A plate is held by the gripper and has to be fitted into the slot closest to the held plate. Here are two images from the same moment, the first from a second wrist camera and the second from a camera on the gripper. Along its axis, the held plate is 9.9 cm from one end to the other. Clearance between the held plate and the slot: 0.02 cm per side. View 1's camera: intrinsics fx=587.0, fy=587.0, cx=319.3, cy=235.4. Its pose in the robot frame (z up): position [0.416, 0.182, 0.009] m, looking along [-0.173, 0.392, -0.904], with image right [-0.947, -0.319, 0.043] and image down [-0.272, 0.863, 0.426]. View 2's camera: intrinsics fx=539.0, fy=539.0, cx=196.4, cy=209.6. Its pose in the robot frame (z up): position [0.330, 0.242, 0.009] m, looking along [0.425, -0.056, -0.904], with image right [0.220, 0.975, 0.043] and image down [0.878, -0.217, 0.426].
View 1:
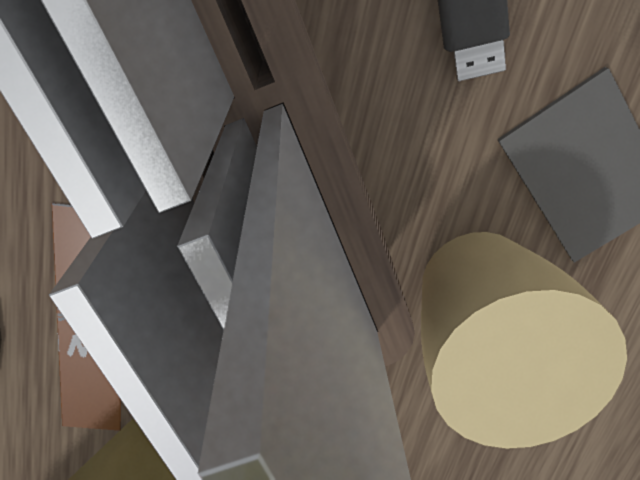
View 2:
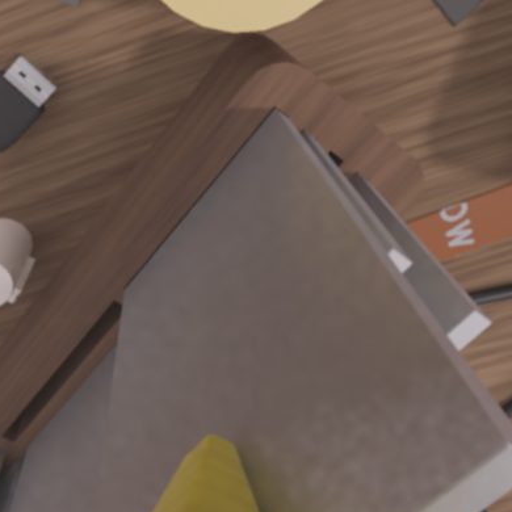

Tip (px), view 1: (325,231)
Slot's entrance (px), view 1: (326,231)
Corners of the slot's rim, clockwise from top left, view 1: (263,110), (283,101), (378,331), (361,337)
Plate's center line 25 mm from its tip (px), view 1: (332,284)
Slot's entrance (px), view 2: (200,209)
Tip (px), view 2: (201,209)
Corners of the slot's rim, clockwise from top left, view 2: (274,106), (289,117), (137,297), (123,288)
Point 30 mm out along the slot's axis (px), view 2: (207,269)
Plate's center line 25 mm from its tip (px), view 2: (207,258)
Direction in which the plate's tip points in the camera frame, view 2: [-0.04, -0.43, 0.90]
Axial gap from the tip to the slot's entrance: 0.2 mm
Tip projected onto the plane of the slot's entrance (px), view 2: (201,209)
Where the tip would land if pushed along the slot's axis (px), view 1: (325,231)

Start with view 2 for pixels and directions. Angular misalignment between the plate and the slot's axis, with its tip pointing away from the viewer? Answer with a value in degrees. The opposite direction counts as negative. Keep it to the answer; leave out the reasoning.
0

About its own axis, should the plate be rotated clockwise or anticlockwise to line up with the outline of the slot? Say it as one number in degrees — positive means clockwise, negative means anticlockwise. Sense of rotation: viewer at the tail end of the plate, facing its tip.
0

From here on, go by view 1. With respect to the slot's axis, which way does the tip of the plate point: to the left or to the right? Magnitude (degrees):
0°
